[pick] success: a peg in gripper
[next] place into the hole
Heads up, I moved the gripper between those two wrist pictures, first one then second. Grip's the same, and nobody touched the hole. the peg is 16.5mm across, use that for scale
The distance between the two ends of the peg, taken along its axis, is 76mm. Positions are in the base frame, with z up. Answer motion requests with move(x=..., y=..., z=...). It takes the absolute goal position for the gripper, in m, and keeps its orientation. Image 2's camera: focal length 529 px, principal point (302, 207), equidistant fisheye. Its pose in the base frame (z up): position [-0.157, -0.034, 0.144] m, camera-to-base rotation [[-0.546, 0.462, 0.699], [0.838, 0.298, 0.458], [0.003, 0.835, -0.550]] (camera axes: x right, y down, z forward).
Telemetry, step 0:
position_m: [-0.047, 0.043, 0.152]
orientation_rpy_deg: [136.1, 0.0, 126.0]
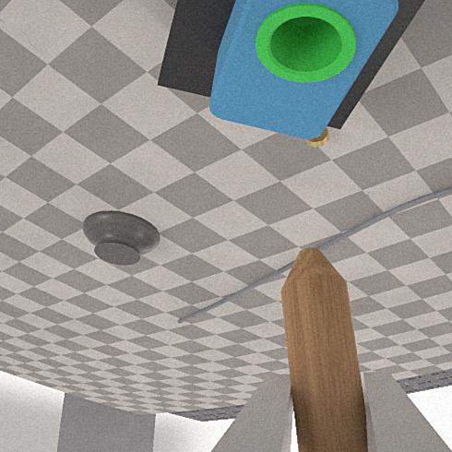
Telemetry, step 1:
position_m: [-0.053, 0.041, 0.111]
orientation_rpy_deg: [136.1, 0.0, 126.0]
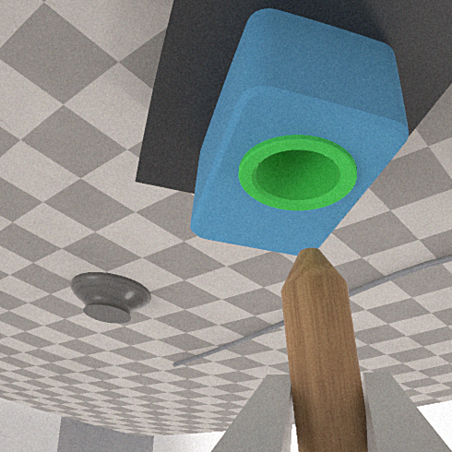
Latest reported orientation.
[136.1, 0.0, 126.0]

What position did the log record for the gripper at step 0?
[-0.047, 0.043, 0.152]
